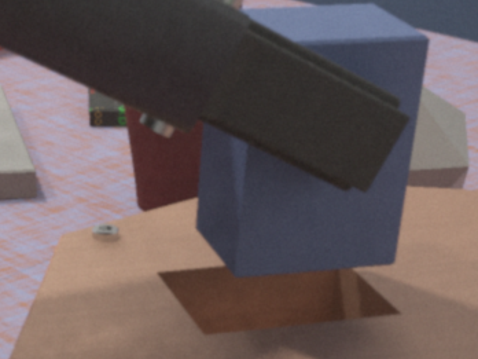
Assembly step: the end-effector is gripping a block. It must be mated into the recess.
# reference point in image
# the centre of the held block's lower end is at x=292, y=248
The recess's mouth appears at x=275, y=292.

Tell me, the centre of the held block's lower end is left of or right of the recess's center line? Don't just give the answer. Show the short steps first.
Lower end at x=292, y=248, recess at x=275, y=292
Gap along the axis ≈ 7.7 mm
Pushed straight in, it lands at x=289, y=290
Its miss has a component of 13.8 px right
Scale that way ≈ 6.0 px/mm
Offset = 13.8 / 6.0 = 2.3 mm
So: right

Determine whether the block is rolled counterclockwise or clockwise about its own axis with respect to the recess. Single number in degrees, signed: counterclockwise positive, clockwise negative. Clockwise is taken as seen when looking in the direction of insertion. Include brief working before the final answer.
Across its lower end, its midline runs from x=216, y=254 to x=366, y=242
Matched to the recess, that would run from x=216, y=254 to x=366, y=242
So it's rolled about 0°
So: 0

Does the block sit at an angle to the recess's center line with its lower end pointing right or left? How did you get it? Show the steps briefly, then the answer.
Lower end at x=292, y=248
30 mm back along its center line: x=312, y=71
If it were straight, that would be at x=307, y=69
The difference has a component of 5.9 px right
At about 6.49 px/mm, that's 5.9 / 6.49 = 0.9 mm
Its rear end leans asin(0.9 / 30) = 2° that way, so its lower end points left
So: left

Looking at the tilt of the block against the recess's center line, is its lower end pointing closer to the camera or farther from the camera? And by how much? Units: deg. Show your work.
Lower end at x=292, y=248
30 mm back along its center line: x=312, y=71
If it were straight, that would be at x=307, y=69
The difference has a component of 1.5 px closer to the camera
At about 1.68 px/mm, that's 1.5 / 1.68 = 0.9 mm
Its rear end leans asin(0.9 / 30) = 2° that way, so its lower end points farther from the camera
So: farther, 2°

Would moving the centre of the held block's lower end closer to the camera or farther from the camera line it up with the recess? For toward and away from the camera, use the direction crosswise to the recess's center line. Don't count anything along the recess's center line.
closer

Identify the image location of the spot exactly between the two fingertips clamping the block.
x=330, y=117

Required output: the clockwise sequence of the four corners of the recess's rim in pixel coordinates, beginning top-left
x=155, y=272, x=337, y=254, x=402, y=314, x=204, y=335

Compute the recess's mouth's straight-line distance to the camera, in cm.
23.6 cm

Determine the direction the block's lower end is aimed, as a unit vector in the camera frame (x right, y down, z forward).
[-0.02, 0.87, 0.48]
